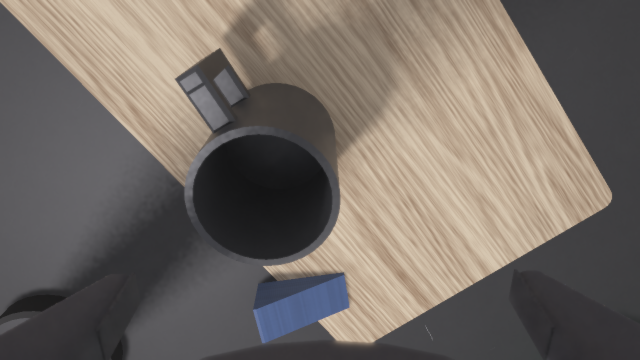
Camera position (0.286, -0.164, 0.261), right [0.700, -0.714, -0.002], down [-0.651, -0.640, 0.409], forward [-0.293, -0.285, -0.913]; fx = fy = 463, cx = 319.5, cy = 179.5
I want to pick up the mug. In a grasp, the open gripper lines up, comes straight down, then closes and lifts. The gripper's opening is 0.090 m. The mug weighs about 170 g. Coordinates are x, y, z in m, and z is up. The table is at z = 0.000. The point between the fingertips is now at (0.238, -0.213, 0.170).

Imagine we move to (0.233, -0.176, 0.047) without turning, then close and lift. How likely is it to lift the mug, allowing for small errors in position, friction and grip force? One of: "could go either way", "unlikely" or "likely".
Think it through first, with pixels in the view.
Open fingertips: (162, 84) and (355, 82)
Their height above the table: 0.047 m
Way in: clear.
The fingers overlap it by 0.022 m from their tips.
Width at the pads: 0.013 m
Once gripped, the pads press on it head-on.
Weight: about 170 g
Center of mass: (266, 152), 0.046 m horizontally from the middle of where it's gripped
The pads can hold that.
Answer: likely

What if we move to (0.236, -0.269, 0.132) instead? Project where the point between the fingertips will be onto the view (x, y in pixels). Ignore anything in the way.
(433, 313)

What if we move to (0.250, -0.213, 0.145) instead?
(352, 207)

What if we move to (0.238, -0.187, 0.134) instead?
(262, 162)

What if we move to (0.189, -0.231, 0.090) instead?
(275, 262)

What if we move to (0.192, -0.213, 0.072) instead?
(253, 213)
